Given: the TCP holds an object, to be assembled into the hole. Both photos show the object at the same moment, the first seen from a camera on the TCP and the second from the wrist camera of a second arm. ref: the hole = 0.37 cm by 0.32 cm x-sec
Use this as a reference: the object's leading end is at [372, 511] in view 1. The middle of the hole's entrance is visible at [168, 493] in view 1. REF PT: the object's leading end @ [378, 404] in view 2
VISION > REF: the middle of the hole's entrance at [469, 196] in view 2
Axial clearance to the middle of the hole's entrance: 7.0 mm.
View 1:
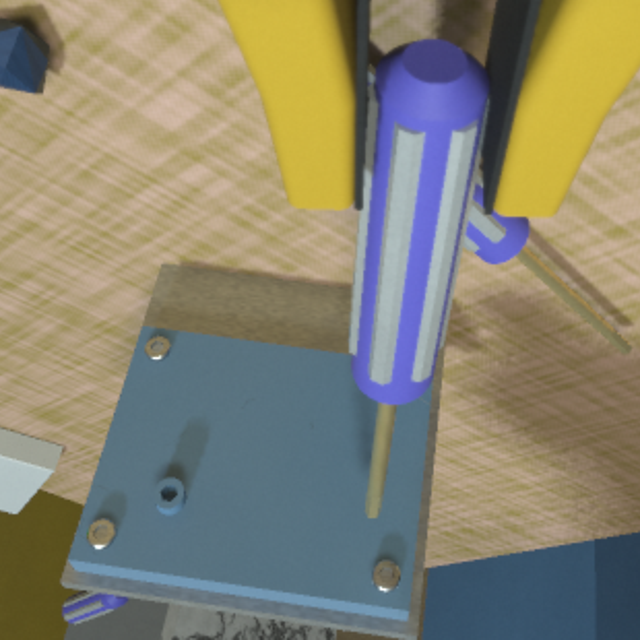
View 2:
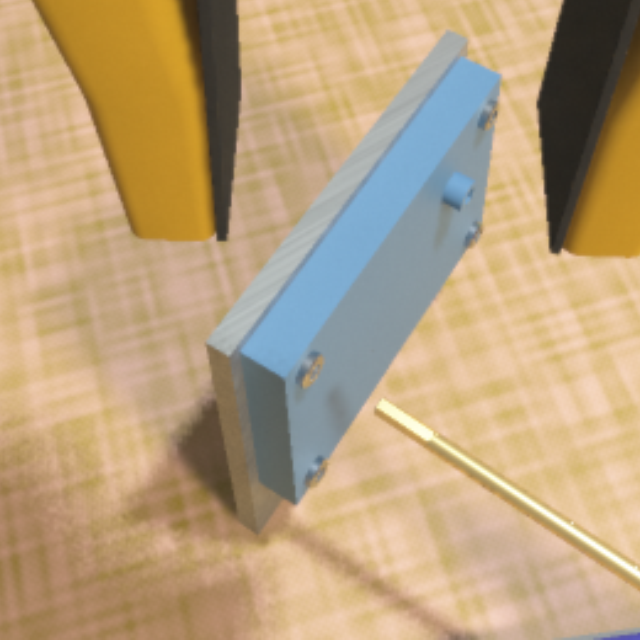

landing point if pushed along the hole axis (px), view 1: [371, 522]
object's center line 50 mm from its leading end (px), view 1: [389, 388]
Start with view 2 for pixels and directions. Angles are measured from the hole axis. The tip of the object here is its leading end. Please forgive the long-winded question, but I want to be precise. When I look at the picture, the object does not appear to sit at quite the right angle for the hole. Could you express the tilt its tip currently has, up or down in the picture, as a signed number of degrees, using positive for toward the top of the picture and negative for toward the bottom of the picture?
+3°
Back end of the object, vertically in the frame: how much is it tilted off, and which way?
3°, down
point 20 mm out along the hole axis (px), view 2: [567, 246]
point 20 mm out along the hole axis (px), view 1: [156, 459]
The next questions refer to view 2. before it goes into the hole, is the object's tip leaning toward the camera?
yes
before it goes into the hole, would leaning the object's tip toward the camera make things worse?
yes
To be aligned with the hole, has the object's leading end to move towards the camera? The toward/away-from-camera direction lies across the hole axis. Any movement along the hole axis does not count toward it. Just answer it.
no
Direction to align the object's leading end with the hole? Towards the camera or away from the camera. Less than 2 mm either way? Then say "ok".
away
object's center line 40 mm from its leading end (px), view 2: [595, 549]
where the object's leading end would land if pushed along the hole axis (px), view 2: [342, 383]
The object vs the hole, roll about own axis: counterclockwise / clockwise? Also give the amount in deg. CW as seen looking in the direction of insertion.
Unclear from this view: somewhere between 10 degrees clockwise and 21 degrees counterclockwise. I'd look again from closer, or from another side.
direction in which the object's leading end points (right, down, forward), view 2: [-0.83, -0.47, 0.29]
